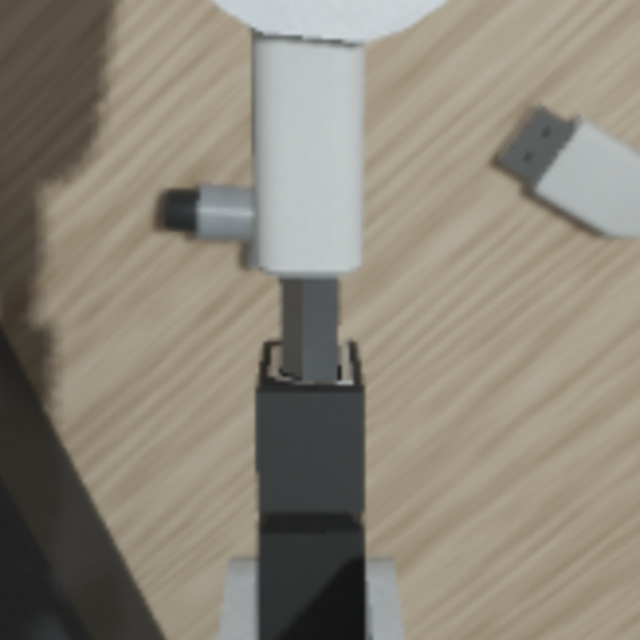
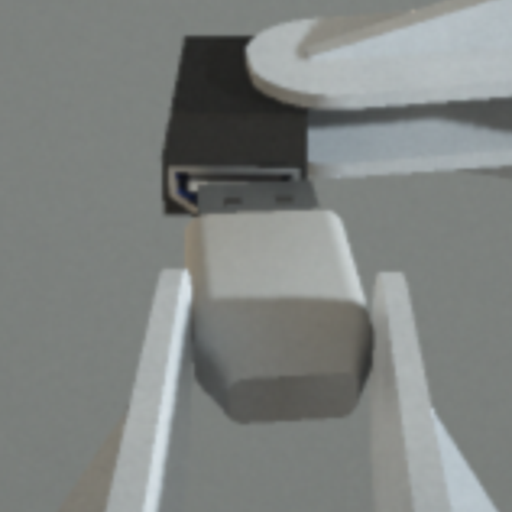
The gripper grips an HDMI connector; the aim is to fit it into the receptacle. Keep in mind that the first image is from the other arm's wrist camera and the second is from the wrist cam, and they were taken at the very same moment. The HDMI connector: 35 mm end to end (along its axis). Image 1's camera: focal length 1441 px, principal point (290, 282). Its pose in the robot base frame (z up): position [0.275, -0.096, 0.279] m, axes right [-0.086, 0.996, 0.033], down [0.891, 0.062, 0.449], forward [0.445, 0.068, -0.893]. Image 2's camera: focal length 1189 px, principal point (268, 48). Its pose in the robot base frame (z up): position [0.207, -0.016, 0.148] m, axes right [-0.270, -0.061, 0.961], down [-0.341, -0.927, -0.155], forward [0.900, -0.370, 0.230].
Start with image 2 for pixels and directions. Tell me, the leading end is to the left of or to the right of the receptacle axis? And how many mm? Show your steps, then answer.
Leading end at (254, 196), receptacle at (234, 190)
Gap along the axis ≈ 1.4 mm
Pushed straight in, it lands at (254, 190)
Its miss has a component of 19.8 px to the right
Scale that way ≈ 8.1 px/mm
Offset = 19.8 / 8.1 = 2.4 mm
Answer: 2.4 mm right
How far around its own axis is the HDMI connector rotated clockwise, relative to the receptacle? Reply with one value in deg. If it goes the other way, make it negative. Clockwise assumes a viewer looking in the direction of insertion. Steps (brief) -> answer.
Across its leading end, its midline runs from (197, 198) to (310, 194)
Matched to the receptacle, that would run from (197, 199) to (310, 193)
So it's rolled about 1° clockwise
Answer: 1
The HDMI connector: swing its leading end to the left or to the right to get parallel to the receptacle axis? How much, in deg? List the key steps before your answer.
Leading end at (254, 196)
30 mm back along its center line: (286, 362)
If it were straight, that would be at (245, 363)
The difference has a component of 40.9 px to the right
At about 10.01 px/mm, that's 40.9 / 10.01 = 4.1 mm
Its rear end leans asin(4.1 / 30) = 8° that way, so its leading end points to the left
Answer: 8° right
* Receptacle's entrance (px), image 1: (310, 361)
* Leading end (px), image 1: (310, 351)
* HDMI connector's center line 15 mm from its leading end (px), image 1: (310, 171)
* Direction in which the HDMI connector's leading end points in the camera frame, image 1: [0.01, 0.95, 0.30]
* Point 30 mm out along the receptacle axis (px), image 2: (221, 353)
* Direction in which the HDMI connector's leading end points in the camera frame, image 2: [-0.12, -0.44, 0.89]
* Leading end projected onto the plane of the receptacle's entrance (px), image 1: (310, 368)
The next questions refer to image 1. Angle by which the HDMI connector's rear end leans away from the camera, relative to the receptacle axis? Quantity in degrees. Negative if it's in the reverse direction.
-8
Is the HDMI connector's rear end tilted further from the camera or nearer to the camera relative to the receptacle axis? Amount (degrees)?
8° nearer
